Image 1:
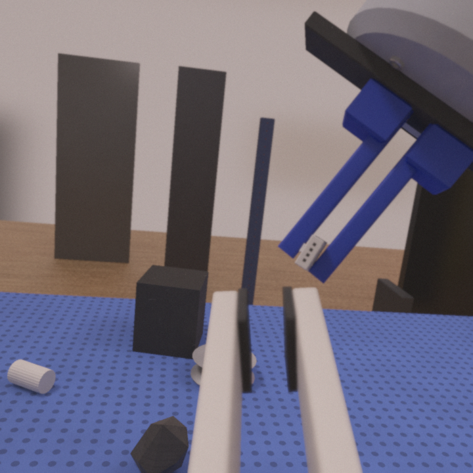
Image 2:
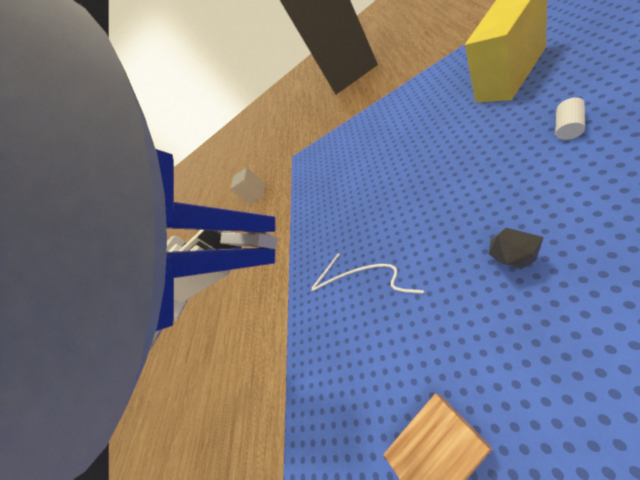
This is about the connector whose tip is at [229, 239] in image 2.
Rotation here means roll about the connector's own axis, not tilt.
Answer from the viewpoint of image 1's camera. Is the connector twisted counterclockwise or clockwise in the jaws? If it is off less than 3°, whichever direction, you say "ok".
counterclockwise
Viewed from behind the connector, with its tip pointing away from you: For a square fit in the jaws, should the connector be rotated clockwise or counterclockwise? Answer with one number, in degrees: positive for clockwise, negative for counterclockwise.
-7
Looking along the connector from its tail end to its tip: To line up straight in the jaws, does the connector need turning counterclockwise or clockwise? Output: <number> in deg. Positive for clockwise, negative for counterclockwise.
-7
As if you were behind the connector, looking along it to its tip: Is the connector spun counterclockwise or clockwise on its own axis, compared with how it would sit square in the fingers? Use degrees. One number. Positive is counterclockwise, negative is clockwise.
-7
